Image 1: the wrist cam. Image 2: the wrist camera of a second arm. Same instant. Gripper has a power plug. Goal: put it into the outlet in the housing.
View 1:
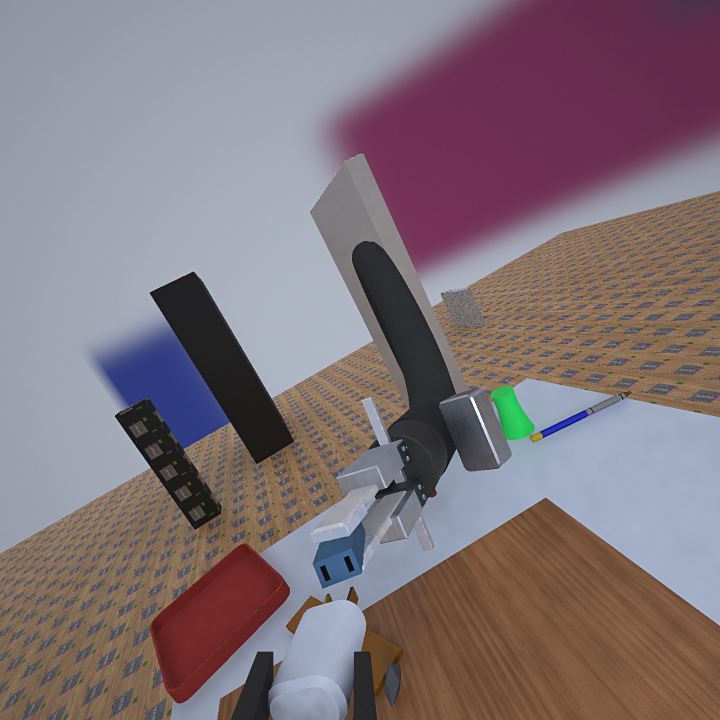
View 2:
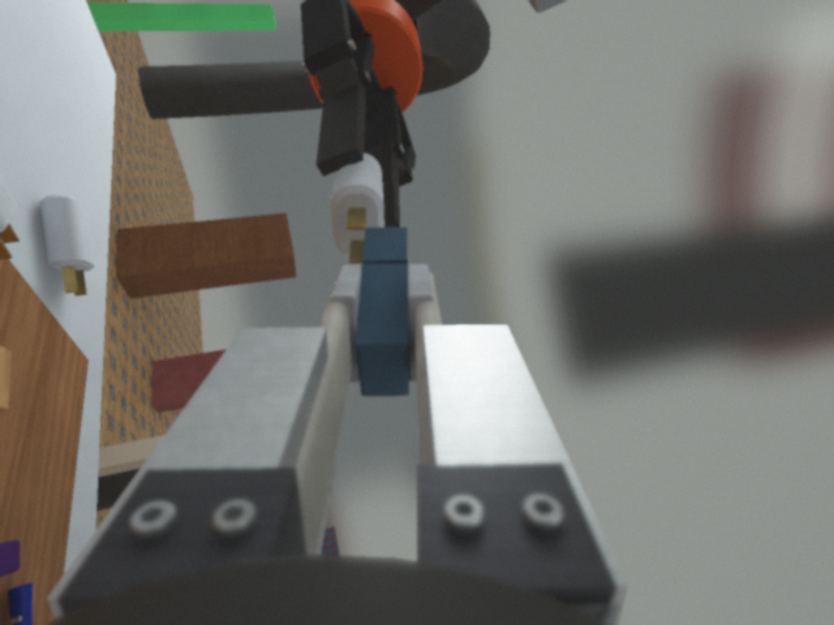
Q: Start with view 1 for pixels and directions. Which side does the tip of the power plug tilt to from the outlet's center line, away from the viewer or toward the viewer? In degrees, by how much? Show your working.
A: If it were straight, the power plug would be seen about 30° from end-on
It's seen about 38° from end-on
Its rear end leans 38 - 30 = 8° away from the viewer, so its tip points toward the viewer
So: 8° toward
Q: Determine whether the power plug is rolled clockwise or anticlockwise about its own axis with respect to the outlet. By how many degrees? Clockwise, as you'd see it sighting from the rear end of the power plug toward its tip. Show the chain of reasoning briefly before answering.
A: Across its tip, its midline runs from [329, 599] to [356, 591]
Matched to the outlet, that would run from [329, 599] to [356, 591]
So it's rolled about 0°
So: 0°
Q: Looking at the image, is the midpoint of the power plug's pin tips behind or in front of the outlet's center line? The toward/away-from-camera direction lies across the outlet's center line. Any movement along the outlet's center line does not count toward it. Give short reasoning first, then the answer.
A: View 1: tip at [342, 595], outlet at [337, 568]
View 2: tip at [357, 245], outlet at [387, 253]
Let g be the gap along the axis, d the offset away from view 1's camera, and s the offset to the right in view 1
s ≈ 5.0 mm
In view 1 it looks 10.5 mm out along the axis: 0.46 g + 0.89 d - 0.02 s = 10.5
In view 2 it looks 2.4 mm out along the axis: 0.61 g - 0.47 d + 0.63 s = 2.4
Solving: g = 5.7 mm, d = 9.0 mm
So: behind
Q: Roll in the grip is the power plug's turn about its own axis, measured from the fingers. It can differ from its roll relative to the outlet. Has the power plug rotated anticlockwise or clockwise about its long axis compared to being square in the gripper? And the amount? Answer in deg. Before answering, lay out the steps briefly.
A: Across its tip, its midline runs from [329, 599] to [356, 591]
Square in the fingers, that would run from [328, 593] to [357, 597]
So it's rolled about 24° anticlockwise
So: 24° anticlockwise
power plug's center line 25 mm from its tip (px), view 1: [328, 636]
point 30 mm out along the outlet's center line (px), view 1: [329, 605]
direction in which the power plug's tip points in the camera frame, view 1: [0.19, -0.11, 0.98]
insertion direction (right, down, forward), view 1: [0.06, 0.01, 1.00]
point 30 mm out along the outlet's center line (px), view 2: [389, 204]
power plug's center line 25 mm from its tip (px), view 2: [358, 215]
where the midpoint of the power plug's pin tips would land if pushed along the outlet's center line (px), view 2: [356, 256]
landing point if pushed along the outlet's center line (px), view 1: [343, 588]
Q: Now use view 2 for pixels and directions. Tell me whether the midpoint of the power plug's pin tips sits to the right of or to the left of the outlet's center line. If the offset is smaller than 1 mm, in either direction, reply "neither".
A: left
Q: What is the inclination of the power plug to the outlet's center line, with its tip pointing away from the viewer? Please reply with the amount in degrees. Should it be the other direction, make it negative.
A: -10
